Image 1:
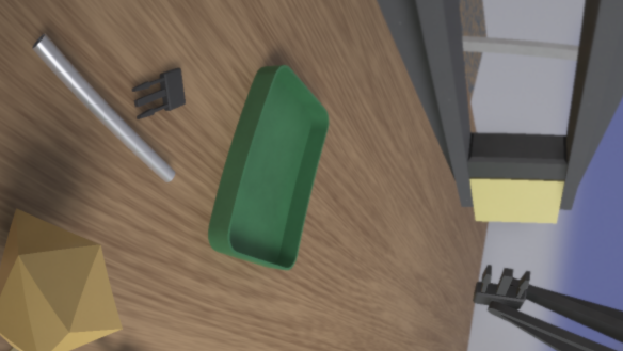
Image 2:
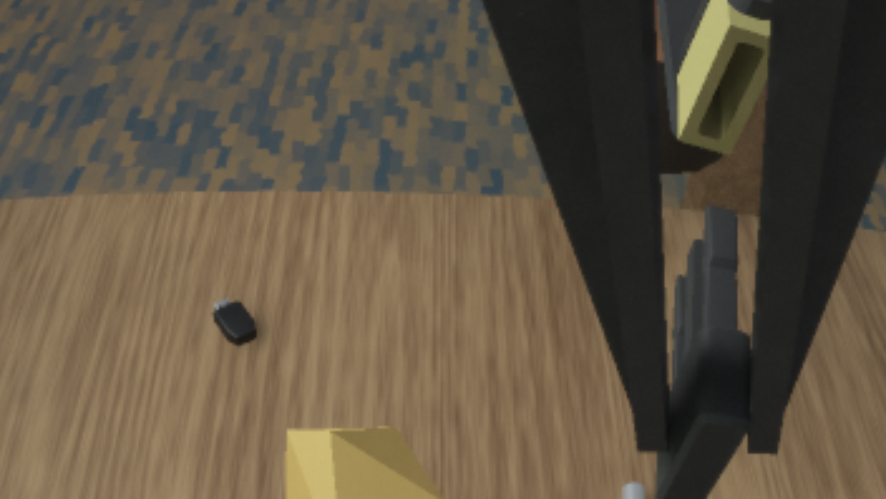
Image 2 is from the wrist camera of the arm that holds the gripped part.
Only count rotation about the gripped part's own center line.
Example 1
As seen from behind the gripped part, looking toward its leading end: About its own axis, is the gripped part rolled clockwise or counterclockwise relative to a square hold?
clockwise
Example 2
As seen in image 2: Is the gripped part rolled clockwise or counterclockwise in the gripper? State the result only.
clockwise
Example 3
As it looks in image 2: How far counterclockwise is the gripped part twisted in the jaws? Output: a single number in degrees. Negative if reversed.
-16
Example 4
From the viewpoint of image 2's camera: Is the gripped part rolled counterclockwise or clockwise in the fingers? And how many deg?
clockwise, 16 deg
